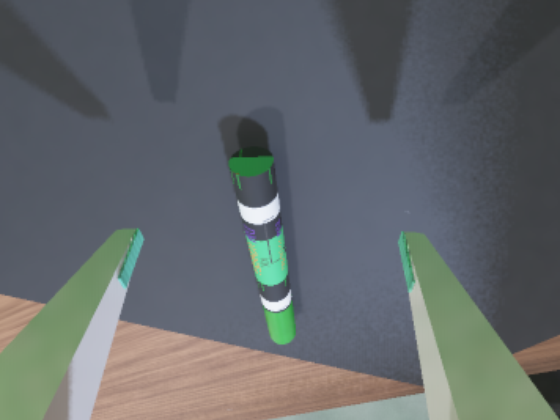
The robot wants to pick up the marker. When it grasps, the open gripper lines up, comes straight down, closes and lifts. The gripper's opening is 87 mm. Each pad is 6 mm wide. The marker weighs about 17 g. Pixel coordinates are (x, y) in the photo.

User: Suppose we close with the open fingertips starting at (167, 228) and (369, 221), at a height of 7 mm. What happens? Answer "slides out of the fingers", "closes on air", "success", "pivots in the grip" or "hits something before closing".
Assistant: success
